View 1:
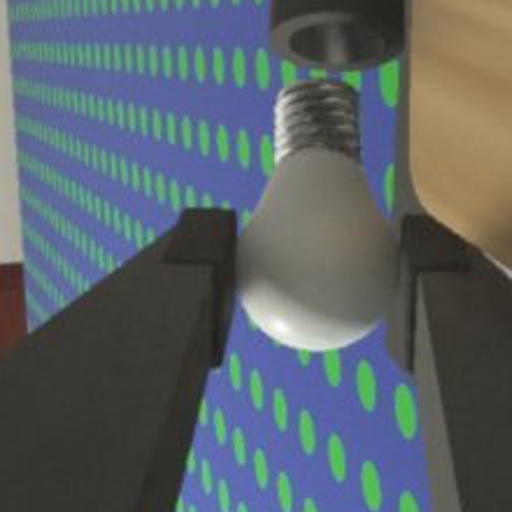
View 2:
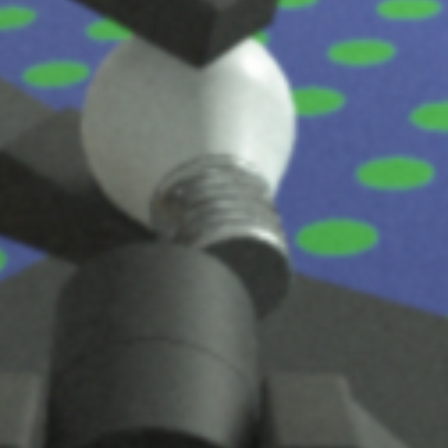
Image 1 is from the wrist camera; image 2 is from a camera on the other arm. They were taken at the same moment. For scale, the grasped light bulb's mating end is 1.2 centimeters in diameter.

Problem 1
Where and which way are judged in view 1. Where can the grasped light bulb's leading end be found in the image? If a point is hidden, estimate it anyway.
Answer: [319, 98]
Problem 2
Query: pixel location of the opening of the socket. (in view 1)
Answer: [336, 43]
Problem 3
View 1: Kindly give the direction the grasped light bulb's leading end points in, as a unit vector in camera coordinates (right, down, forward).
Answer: [0.01, -0.85, 0.53]
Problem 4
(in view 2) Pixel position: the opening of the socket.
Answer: [153, 322]
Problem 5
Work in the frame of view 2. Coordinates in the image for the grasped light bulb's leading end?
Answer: [233, 283]
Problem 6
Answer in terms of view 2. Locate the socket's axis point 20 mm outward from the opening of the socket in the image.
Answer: [155, 191]
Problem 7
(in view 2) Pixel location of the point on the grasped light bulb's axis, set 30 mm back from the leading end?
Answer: [180, 99]
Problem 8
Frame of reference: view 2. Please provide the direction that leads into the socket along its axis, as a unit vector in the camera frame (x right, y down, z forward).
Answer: [-0.02, 0.61, -0.79]
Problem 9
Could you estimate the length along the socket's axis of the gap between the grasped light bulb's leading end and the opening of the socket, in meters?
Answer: 0.0049 m
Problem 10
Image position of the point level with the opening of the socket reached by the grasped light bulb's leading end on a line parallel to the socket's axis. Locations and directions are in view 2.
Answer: [234, 317]
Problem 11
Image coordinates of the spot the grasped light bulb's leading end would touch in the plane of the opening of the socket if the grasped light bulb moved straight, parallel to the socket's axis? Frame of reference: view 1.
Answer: [320, 65]
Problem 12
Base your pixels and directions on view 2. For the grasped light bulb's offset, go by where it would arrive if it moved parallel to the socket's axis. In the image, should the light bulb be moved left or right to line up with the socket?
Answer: Left
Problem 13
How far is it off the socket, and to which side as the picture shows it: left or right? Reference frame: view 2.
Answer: 7.3 mm to the right
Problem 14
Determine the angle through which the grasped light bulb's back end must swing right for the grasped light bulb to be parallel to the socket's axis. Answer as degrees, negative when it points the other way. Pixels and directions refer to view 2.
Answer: 9.3
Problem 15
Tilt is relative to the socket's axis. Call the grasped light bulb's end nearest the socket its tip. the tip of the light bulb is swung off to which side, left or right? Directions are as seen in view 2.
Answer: right
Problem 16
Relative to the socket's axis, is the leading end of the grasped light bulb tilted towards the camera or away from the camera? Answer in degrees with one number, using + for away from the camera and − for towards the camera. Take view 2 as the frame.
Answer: 0.7
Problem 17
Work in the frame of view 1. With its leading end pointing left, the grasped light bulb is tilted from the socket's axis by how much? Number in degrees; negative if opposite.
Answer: 1.2
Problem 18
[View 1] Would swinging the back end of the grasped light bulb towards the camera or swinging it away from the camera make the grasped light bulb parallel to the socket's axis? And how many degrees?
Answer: Away, 9.3°
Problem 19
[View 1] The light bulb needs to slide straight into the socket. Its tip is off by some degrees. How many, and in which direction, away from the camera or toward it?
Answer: 9.3 degrees, away from the camera.
